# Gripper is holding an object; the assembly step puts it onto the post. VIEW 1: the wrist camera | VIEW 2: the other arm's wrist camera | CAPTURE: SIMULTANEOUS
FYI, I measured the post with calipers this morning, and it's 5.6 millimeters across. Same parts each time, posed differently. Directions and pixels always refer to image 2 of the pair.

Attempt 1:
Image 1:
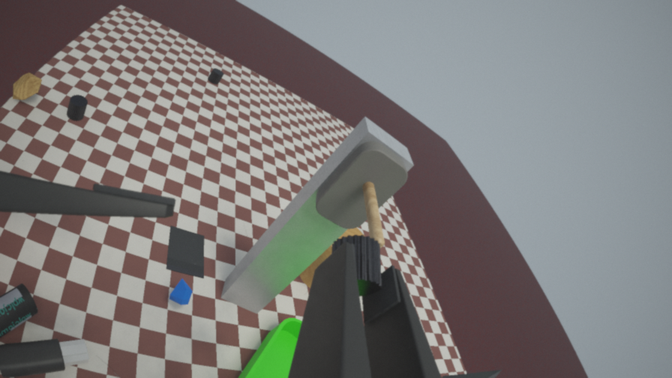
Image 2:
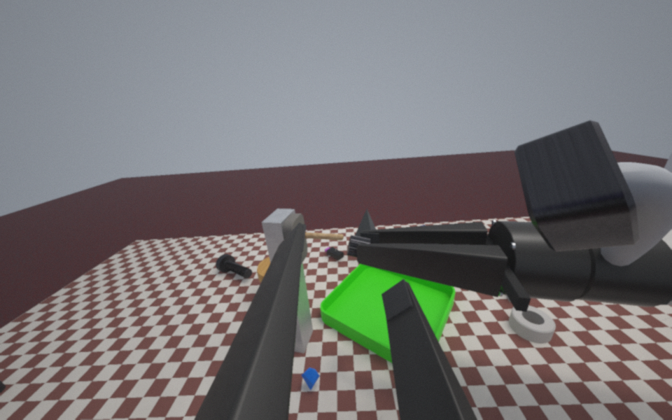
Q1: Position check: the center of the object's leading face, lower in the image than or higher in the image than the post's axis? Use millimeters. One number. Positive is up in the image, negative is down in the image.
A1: -6.2
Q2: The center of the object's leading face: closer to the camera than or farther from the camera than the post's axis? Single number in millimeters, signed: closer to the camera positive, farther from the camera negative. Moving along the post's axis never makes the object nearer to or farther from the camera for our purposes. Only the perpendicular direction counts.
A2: 10.0
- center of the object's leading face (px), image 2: (348, 245)
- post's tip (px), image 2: (343, 237)
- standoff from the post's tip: 7.3 mm

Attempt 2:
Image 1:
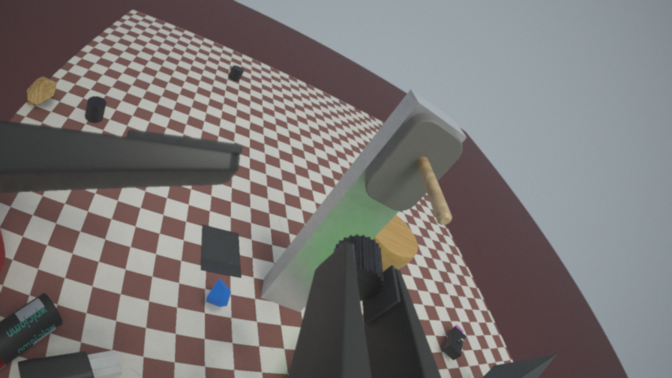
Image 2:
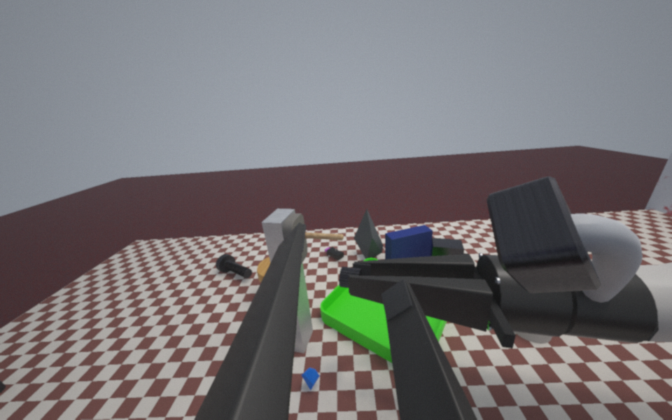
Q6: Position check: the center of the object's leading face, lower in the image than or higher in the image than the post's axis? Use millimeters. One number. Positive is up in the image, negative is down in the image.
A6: -33.7
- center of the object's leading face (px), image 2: (341, 276)
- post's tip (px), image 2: (343, 237)
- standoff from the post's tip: 0.6 mm

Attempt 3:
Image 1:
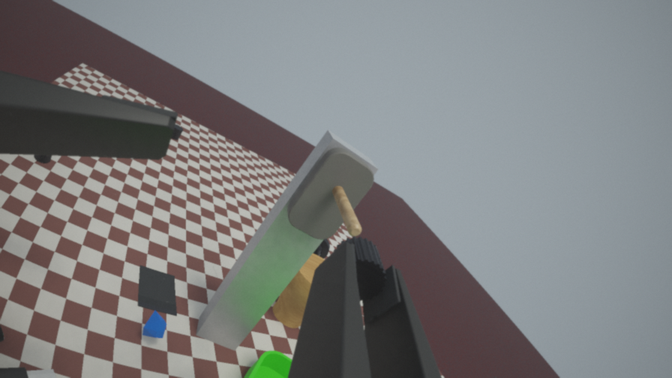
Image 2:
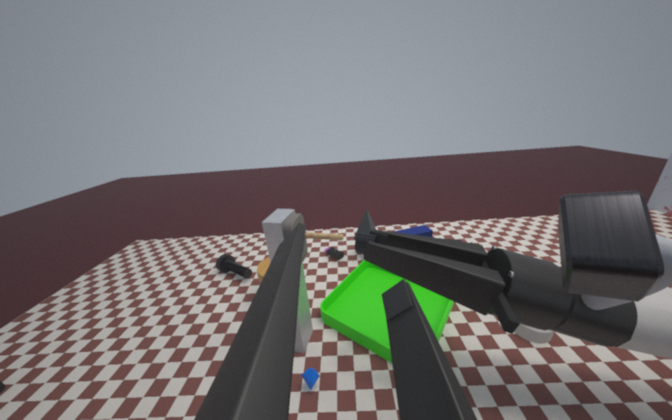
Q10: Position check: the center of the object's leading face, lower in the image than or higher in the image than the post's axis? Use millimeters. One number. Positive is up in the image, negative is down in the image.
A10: -3.8
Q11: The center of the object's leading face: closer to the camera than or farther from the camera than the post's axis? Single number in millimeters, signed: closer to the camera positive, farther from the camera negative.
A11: -1.9
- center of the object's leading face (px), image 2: (357, 242)
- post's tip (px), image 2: (343, 237)
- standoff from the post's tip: 12.7 mm

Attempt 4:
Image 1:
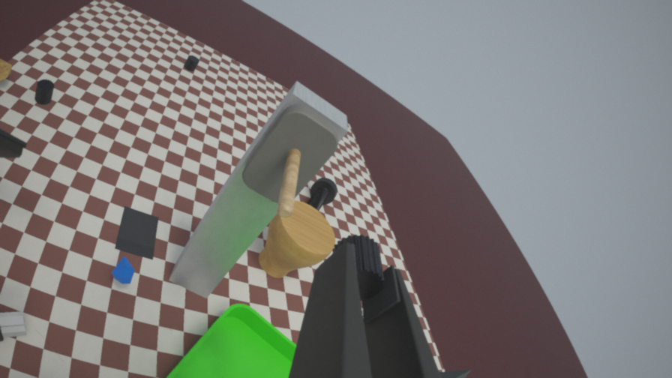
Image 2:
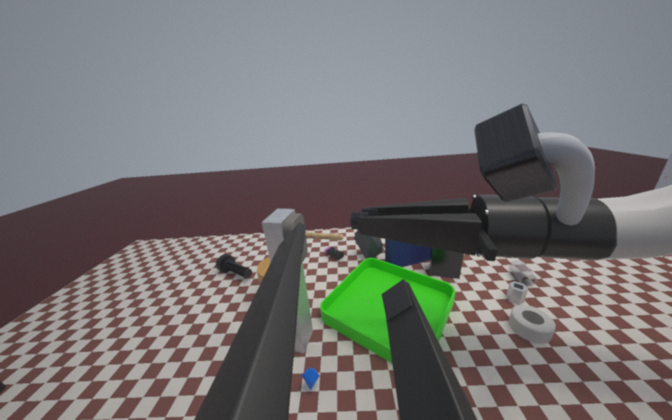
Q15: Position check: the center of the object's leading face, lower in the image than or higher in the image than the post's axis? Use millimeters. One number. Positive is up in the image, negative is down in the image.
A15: 16.1
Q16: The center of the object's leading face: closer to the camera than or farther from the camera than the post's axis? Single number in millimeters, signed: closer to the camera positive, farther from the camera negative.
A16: -25.0
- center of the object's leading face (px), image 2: (352, 220)
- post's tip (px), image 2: (343, 237)
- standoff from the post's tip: 2.8 mm
